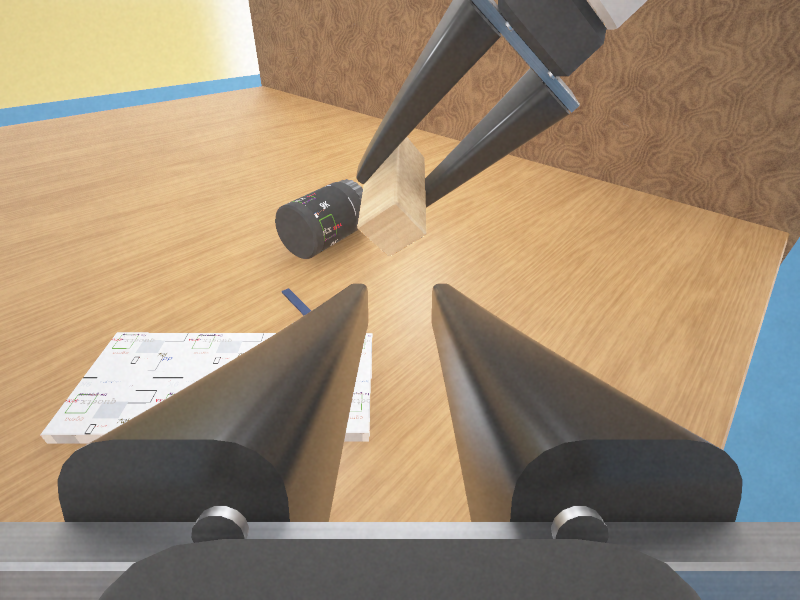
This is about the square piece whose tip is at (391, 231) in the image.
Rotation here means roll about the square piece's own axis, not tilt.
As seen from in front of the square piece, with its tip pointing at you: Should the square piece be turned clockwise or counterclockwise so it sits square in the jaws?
counterclockwise
